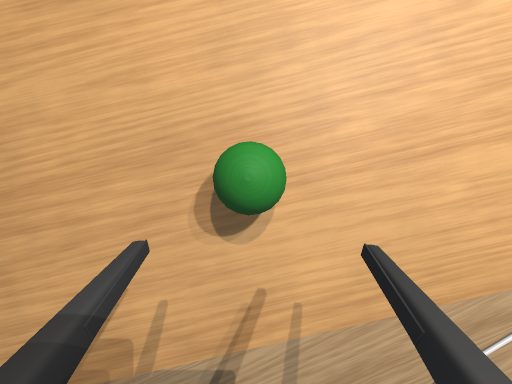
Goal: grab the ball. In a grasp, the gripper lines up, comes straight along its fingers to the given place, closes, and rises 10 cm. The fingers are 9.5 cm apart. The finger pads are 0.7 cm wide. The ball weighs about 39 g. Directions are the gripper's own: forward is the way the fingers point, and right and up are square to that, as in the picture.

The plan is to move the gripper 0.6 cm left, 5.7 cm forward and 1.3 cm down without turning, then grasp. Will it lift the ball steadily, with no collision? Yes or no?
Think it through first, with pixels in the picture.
Open fingertips: (180, 206) and (315, 209)
Their height above the table: 2.2 cm
Way in: clear.
The fingers overlap it by 1.3 cm from their tips.
They meet a corner or a slope.
That's too steep for friction to hold.
Answer: No

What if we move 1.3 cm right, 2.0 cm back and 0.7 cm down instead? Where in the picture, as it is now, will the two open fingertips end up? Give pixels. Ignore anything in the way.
(162, 295) and (413, 299)

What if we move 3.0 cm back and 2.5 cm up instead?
(80, 247) and (430, 254)
